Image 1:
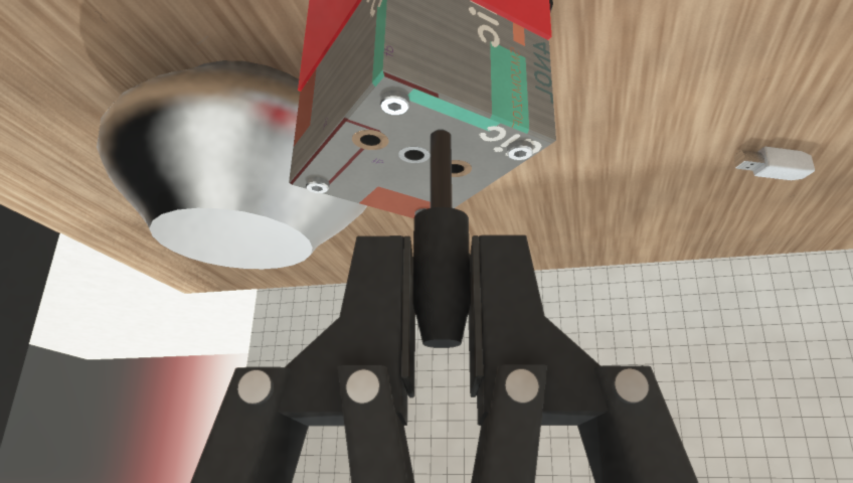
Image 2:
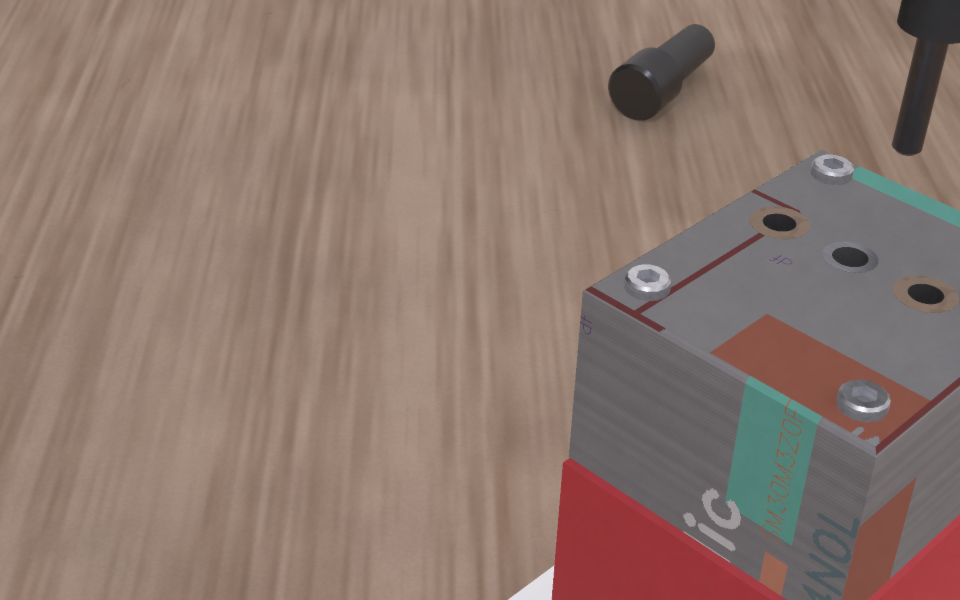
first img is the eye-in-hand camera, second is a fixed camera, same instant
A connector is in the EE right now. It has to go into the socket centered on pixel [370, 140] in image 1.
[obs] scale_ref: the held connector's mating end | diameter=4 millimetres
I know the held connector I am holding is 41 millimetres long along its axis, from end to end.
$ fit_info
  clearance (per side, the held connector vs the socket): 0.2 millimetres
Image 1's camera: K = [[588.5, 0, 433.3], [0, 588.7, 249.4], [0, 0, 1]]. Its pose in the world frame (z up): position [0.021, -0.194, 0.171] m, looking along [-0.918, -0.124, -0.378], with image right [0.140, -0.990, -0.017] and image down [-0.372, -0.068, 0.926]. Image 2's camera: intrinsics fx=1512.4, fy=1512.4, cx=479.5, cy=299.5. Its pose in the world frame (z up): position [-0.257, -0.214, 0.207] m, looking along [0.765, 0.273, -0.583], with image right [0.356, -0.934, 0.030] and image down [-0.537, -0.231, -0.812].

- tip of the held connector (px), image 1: (440, 133)
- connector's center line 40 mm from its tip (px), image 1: (441, 340)
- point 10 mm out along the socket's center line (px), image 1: (367, 181)
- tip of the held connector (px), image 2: (906, 150)
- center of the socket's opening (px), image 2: (779, 222)
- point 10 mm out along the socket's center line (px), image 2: (791, 156)
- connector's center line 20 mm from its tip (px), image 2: (940, 11)
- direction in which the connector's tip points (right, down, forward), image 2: [-0.05, 0.81, 0.59]
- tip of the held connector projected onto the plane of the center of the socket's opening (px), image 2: (897, 190)
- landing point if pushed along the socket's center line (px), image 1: (441, 106)

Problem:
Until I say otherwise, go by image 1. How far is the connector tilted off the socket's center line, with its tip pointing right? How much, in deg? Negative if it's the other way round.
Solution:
-1.0

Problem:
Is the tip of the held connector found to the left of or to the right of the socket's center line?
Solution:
right

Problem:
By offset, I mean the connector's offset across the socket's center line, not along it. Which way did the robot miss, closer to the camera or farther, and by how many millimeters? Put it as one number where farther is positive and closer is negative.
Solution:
-13.4 mm

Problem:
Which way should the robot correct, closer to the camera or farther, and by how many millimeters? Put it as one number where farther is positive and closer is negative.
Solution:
+13.4 mm

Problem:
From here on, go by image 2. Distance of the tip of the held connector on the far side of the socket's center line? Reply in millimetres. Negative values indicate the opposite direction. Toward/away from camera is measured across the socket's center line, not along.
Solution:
13.4

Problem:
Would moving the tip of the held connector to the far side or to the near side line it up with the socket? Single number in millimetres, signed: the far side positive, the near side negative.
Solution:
-13.4
